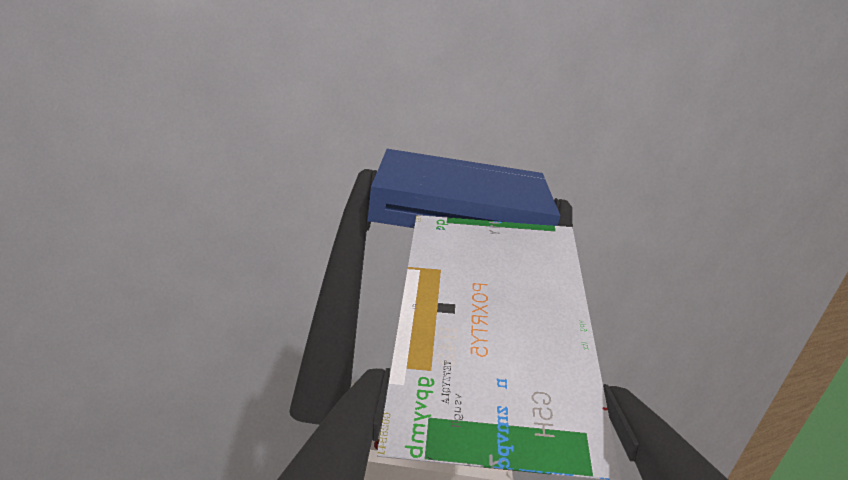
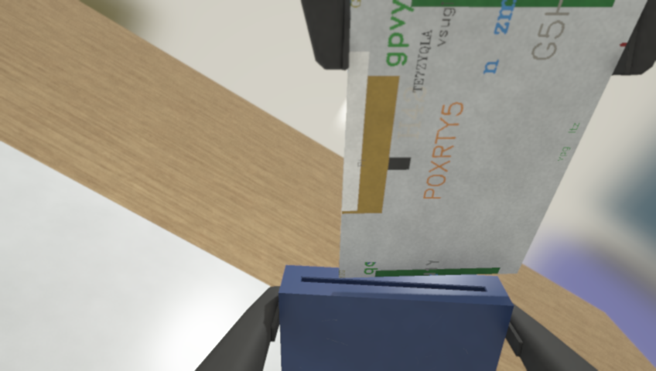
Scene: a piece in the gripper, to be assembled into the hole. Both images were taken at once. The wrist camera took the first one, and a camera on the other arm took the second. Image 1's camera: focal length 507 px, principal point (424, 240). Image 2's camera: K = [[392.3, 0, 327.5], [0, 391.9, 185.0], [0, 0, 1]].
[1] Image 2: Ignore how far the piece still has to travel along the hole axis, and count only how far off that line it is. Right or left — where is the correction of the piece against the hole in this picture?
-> Left
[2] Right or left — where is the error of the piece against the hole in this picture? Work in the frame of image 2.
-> Right
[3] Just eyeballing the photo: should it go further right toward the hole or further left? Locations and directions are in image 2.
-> It should go further left.
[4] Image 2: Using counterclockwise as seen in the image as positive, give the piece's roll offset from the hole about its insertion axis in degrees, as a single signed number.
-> 6
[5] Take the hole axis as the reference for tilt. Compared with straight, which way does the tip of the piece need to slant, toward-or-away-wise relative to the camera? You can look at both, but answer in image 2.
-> Toward the camera
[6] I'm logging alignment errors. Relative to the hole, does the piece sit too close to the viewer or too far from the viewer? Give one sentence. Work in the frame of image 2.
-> It sits too far from the viewer.
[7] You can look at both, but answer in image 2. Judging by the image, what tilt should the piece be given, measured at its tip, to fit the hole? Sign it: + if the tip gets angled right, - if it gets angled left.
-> 3°
